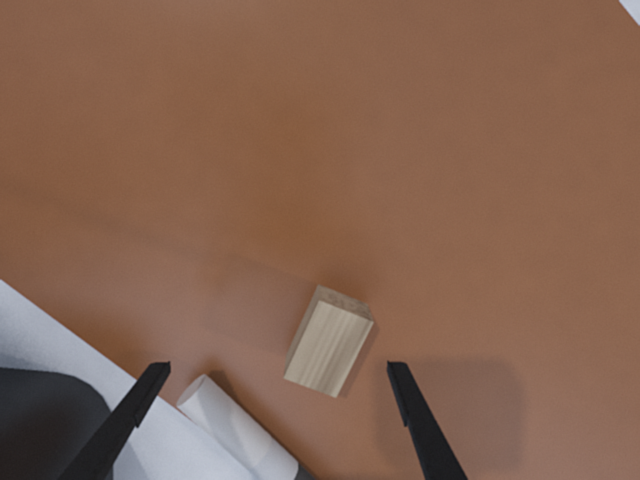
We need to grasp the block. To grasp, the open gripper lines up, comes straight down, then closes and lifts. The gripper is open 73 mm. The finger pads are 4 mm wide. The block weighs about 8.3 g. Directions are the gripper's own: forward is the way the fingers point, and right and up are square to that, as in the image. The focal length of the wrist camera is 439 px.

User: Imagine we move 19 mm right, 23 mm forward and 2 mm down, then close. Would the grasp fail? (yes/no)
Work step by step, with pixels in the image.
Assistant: Open fingertips: (239, 340) and (424, 340)
Their height above the table: 12 mm
Way in: clear.
The fingers overlap it by 6 mm from their tips.
Width at the pads: 25 mm
Once gripped, the pads press on it about 20° from head-on.
Weight: about 8.3 g
Center of mass: (327, 339), 1 mm horizontally from the middle of where it's gripped
The pads can hold that.
Answer: no
